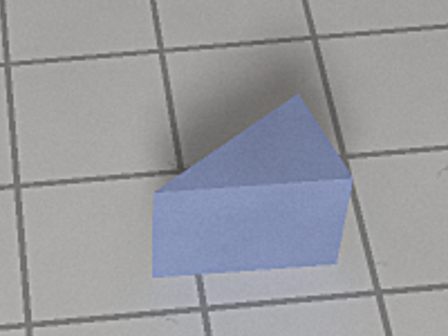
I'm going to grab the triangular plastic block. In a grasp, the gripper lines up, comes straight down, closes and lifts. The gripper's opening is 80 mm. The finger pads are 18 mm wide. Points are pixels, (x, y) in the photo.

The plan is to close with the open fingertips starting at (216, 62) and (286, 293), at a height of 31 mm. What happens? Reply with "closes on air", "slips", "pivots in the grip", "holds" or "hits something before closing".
holds
